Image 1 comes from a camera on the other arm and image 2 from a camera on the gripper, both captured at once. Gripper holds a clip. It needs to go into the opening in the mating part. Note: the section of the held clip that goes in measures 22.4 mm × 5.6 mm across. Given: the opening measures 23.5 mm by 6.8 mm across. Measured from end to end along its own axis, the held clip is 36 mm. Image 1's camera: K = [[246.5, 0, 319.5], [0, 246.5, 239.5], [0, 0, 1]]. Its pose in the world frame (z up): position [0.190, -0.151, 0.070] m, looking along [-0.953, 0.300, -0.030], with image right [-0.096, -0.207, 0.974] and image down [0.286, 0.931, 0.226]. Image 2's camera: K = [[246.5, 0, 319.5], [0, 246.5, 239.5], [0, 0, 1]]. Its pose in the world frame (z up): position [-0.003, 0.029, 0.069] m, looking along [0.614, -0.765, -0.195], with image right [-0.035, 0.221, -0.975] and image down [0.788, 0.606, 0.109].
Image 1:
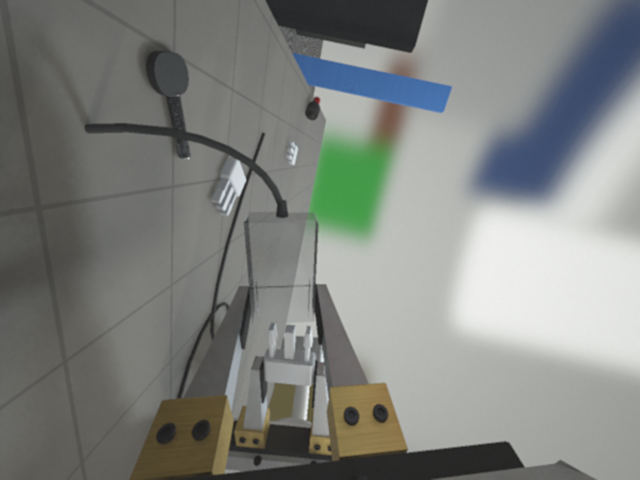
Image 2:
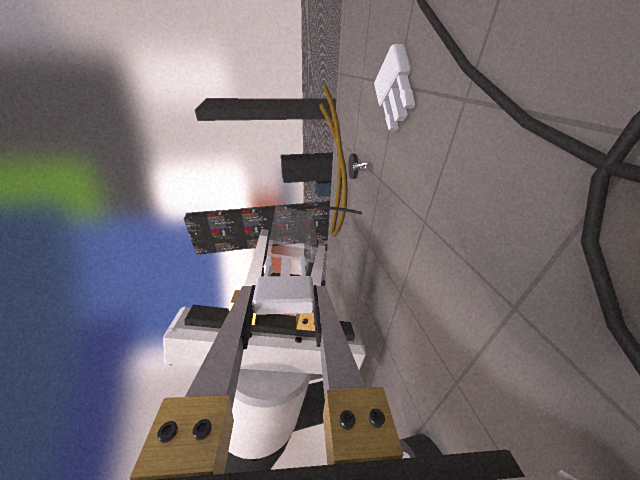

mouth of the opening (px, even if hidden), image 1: (283, 314)
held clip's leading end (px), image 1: (290, 328)
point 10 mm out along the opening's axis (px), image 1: (284, 330)
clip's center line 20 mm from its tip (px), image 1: (289, 357)
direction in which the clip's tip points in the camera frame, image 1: [0.06, -0.91, -0.41]
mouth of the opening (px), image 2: (292, 251)
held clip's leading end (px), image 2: (286, 259)
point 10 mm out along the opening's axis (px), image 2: (291, 261)
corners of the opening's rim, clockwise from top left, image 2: (272, 243), (313, 250), (310, 259), (270, 253)
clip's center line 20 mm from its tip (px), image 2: (285, 284)
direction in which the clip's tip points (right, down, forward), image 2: [-0.09, -0.51, 0.86]
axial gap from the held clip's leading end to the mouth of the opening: 8 mm
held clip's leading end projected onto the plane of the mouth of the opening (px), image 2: (286, 252)
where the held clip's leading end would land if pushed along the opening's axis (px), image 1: (290, 315)
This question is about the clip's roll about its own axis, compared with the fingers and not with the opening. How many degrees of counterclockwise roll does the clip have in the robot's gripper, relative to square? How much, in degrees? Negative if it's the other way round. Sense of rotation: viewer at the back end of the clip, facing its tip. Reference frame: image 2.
1
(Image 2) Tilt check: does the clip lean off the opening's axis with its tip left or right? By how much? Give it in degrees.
1 degree left
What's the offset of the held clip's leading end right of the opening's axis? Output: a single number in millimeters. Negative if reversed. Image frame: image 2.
-3
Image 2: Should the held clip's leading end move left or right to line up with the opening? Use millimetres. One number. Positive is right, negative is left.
3
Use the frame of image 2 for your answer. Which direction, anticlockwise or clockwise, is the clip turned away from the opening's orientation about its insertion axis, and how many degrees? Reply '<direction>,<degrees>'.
anticlockwise,11
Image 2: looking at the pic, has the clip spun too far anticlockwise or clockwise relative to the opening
anticlockwise
